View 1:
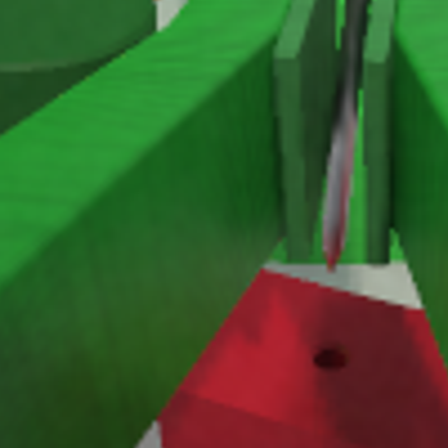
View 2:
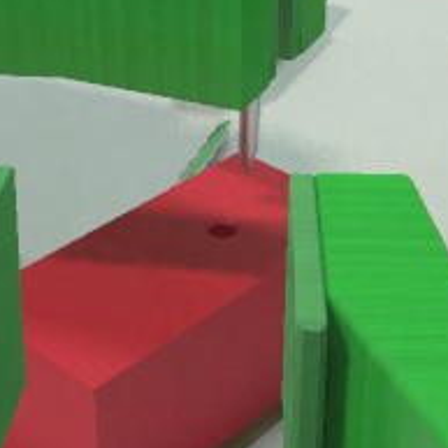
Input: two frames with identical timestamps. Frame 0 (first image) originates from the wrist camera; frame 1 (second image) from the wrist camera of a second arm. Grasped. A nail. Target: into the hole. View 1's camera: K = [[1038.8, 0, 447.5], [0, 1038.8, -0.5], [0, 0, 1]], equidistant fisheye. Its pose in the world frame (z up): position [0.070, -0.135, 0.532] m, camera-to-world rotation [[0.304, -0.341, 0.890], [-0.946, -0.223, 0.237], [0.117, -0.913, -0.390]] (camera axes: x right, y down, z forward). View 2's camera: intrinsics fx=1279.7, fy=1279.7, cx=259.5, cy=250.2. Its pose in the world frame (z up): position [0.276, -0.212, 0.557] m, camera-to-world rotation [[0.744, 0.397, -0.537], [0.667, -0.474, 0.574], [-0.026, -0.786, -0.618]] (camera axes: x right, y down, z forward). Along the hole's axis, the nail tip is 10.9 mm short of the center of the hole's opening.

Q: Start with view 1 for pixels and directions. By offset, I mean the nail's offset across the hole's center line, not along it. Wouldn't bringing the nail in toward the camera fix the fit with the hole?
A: Yes
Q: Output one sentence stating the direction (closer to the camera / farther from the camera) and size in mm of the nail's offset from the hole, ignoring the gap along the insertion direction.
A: The nail is 4.0 mm farther from the camera.
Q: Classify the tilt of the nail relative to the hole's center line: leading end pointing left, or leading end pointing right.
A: left
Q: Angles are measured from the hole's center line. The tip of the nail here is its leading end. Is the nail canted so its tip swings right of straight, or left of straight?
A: Left
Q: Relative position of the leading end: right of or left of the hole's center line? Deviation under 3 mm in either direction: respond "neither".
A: neither
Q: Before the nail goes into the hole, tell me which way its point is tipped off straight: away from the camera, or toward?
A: Toward
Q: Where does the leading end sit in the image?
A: [330, 271]
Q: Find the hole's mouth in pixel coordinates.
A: [330, 355]
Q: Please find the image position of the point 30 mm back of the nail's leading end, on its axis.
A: [352, 55]
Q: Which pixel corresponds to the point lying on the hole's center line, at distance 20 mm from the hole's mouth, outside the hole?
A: [327, 231]
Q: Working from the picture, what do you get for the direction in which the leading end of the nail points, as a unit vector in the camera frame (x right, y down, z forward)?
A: [-0.13, 0.94, 0.31]
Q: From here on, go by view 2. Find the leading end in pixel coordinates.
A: [246, 172]
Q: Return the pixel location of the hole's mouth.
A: [222, 227]
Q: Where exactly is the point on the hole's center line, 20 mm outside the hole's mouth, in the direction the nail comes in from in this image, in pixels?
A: [222, 113]
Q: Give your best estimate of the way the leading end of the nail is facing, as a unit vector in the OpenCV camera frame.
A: [-0.05, 0.76, 0.65]
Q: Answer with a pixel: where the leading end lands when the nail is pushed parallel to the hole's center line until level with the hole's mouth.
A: [245, 233]
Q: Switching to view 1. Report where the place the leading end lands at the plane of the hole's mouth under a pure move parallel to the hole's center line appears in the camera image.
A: [332, 336]
